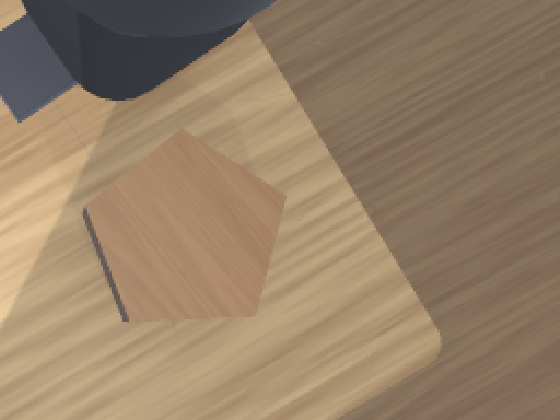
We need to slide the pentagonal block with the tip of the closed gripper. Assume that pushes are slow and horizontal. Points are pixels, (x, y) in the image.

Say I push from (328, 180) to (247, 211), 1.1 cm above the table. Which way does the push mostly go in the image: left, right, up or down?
left

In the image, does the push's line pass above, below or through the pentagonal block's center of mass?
Through it

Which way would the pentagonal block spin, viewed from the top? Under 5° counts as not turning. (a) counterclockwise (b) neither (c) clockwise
b
